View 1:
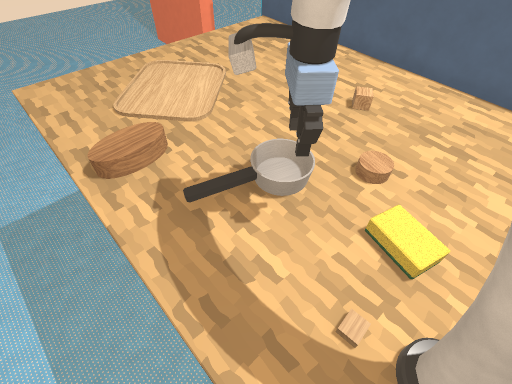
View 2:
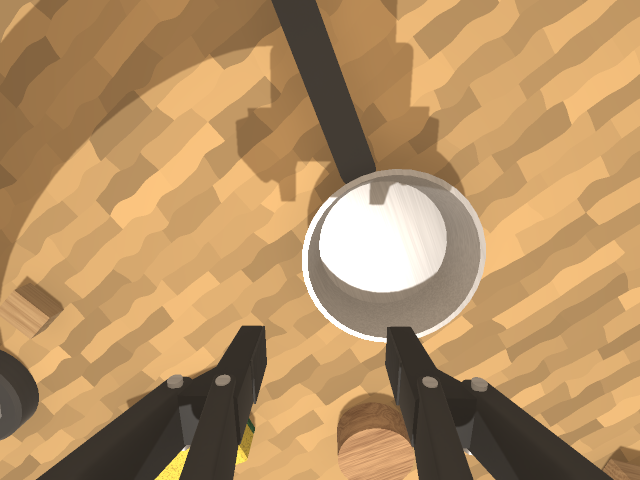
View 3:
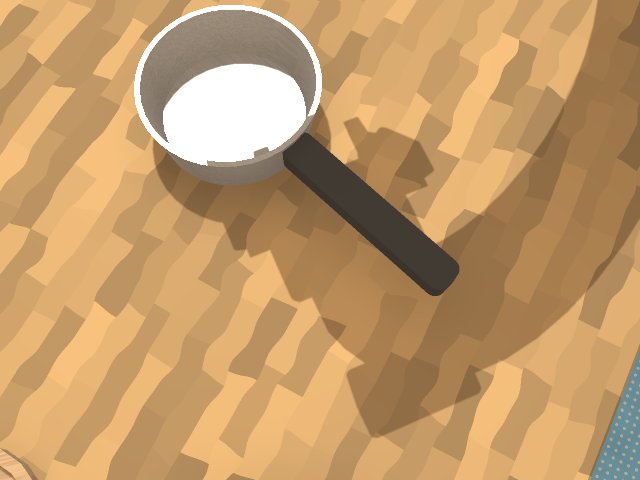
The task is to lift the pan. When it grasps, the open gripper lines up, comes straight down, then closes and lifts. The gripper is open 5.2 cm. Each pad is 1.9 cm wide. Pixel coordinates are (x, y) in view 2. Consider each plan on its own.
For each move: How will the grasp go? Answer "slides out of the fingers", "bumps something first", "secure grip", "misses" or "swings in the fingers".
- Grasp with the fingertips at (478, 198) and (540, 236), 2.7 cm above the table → bumps something first
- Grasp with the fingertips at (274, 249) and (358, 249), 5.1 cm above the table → misses
